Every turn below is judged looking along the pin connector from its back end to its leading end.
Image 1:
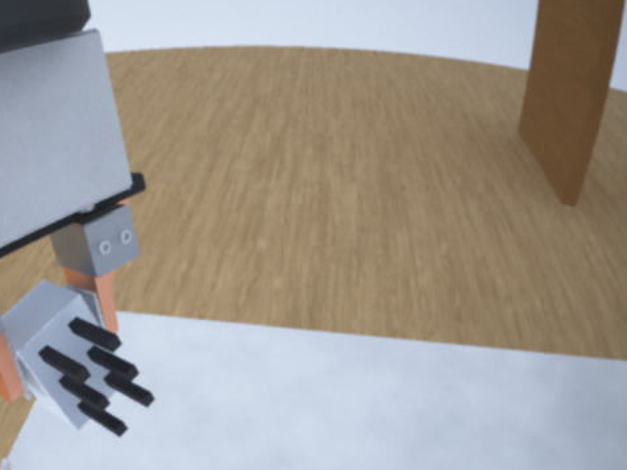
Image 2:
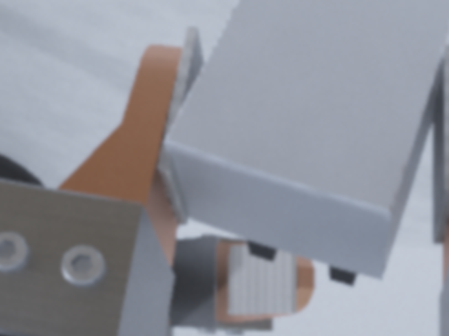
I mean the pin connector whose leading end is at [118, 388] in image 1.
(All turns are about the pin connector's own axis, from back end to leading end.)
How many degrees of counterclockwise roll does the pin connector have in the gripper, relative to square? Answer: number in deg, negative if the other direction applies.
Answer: -14

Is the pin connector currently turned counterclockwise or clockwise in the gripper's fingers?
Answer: Clockwise
